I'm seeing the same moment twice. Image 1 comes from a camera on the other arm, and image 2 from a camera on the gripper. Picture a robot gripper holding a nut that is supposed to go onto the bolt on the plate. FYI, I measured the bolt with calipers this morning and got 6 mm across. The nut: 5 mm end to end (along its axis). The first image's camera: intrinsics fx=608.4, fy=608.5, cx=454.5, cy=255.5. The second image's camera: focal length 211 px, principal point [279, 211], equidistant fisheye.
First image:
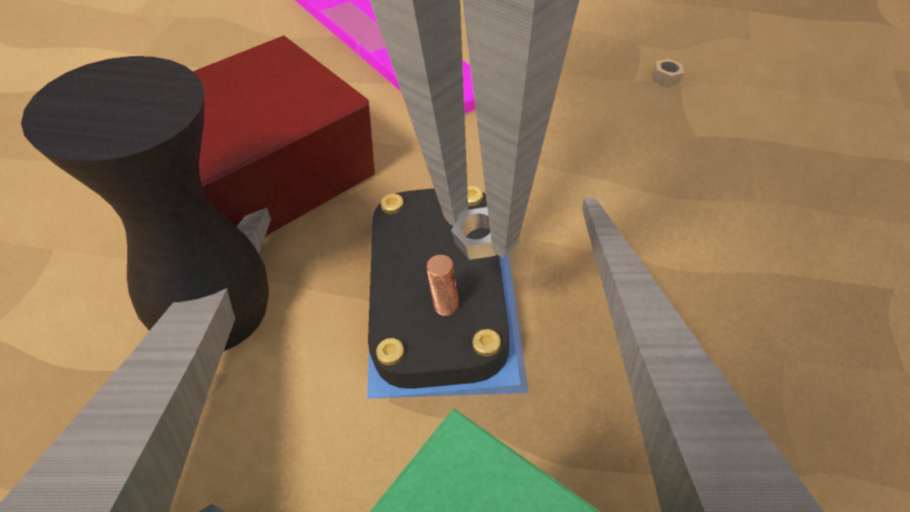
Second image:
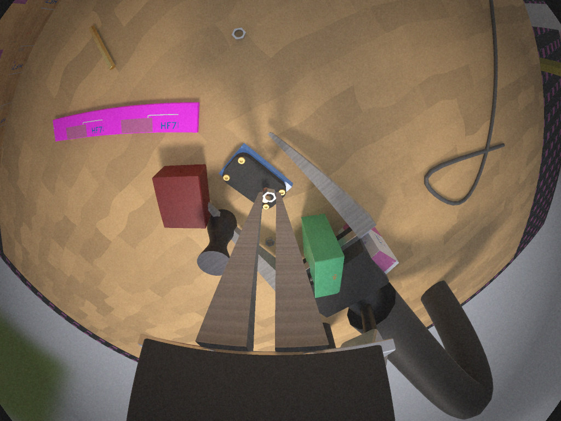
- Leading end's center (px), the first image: [480, 240]
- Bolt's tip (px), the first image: [439, 264]
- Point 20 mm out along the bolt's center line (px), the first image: [428, 200]
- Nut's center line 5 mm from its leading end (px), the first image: [477, 226]
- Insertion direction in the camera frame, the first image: [0.08, 0.63, 0.77]
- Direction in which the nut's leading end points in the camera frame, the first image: [0.17, 0.58, 0.80]
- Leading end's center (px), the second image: [269, 193]
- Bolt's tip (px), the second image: [265, 200]
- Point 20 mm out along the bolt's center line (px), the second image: [264, 215]
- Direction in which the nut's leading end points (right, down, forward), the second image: [0.02, -0.69, 0.73]
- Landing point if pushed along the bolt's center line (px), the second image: [269, 191]
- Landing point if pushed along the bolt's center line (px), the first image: [481, 249]
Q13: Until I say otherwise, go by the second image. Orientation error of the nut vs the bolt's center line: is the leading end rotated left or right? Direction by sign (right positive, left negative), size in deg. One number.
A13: 1
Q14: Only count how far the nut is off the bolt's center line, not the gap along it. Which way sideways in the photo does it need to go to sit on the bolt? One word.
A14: left
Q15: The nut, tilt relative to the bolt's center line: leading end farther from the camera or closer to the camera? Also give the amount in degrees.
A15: Closer, 6°
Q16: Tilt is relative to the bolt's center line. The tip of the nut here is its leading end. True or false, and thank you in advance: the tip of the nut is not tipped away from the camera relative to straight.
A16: True
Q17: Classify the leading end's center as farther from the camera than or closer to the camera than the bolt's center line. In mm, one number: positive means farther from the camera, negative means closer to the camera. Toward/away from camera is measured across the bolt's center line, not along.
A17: -9.3
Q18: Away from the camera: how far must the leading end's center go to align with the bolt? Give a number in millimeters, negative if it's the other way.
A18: 9.3
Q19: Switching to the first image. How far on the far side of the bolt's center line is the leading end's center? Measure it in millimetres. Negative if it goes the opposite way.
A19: 2.9
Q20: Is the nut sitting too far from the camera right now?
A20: Yes
